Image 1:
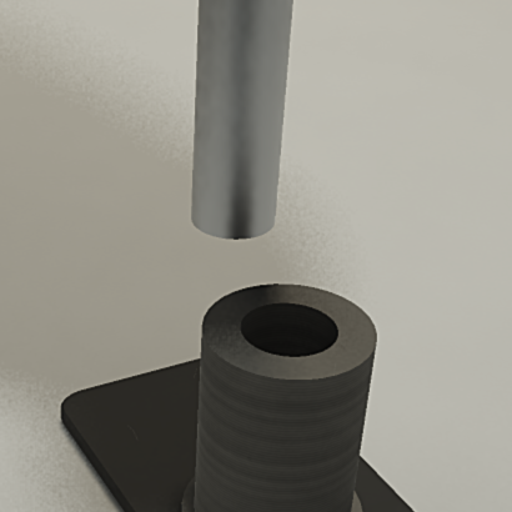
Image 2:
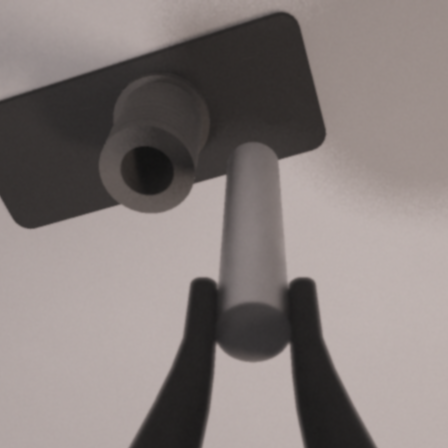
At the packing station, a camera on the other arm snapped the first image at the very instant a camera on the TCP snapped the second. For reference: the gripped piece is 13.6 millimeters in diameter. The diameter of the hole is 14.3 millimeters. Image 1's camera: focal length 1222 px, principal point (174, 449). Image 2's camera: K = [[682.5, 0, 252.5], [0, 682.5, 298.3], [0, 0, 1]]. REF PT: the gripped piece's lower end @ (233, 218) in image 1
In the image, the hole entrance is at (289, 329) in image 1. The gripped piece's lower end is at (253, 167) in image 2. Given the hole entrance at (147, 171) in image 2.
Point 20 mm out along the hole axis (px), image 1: (301, 204)
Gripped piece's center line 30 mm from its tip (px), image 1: (243, 33)
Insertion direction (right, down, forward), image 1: [-0.02, 0.78, 0.63]
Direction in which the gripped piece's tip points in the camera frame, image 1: [-0.02, 0.78, 0.63]
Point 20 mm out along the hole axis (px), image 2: (136, 206)
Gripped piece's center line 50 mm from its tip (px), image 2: (253, 272)
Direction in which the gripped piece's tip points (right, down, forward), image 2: [0.00, -0.58, 0.82]
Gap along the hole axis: 3.1 mm
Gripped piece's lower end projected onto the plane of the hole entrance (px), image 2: (253, 162)
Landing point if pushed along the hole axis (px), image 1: (232, 236)
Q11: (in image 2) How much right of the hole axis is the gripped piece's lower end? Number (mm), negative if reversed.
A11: 27.1
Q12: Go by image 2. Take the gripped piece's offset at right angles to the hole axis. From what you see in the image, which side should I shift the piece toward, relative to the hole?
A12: The left
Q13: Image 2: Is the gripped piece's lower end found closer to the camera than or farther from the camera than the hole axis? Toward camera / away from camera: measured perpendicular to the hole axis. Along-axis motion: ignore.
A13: Closer
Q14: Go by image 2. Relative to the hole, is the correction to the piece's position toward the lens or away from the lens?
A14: Away from the lens
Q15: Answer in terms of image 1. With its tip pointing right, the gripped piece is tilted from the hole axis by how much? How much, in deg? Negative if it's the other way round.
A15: 0
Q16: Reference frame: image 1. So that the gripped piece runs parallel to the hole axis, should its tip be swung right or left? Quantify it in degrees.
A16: 0 degrees
